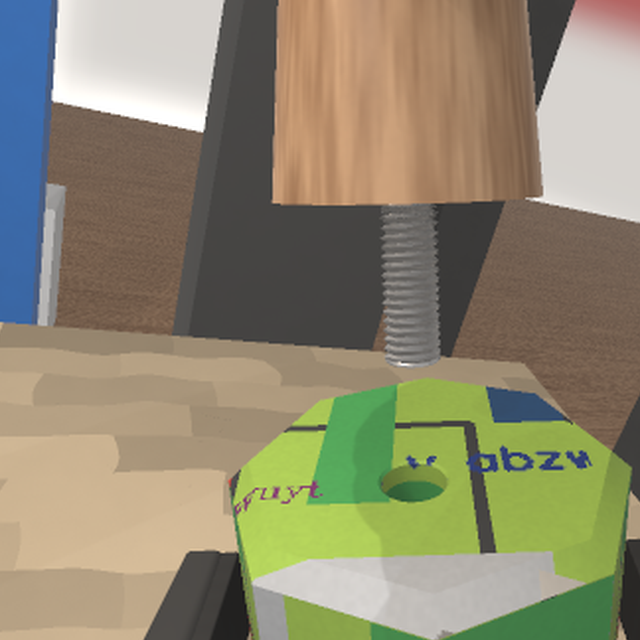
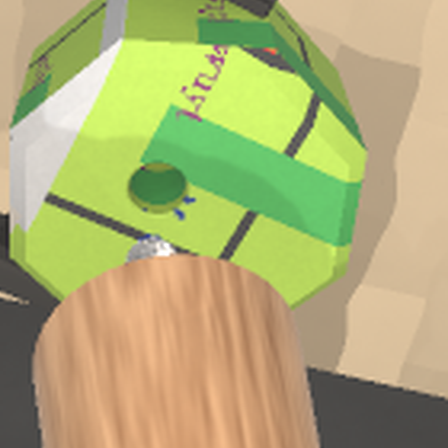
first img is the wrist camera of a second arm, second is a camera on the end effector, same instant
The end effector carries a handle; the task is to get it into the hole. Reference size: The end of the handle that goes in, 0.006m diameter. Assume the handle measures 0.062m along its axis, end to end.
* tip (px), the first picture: [412, 360]
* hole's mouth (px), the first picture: [414, 480]
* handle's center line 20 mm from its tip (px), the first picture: [407, 167]
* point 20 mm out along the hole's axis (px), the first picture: [407, 314]
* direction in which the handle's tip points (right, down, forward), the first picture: [0.02, 0.98, 0.18]
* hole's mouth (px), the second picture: [157, 190]
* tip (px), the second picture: [151, 257]
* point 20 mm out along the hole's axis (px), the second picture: [156, 282]
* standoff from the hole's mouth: 15.0 mm
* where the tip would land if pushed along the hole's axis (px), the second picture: [153, 191]
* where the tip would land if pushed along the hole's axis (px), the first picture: [417, 482]
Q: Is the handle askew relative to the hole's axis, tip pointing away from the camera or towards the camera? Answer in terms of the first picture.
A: towards
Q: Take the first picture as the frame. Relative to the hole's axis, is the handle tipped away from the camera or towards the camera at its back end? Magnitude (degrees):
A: 8° away
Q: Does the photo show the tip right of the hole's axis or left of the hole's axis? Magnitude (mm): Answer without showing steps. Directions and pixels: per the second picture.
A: 0.6 mm left
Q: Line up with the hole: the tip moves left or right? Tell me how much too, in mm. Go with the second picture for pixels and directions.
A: 0.6 mm right
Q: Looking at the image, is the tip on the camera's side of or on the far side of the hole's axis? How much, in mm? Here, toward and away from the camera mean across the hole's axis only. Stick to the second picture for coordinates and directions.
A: 0.2 mm to the far side
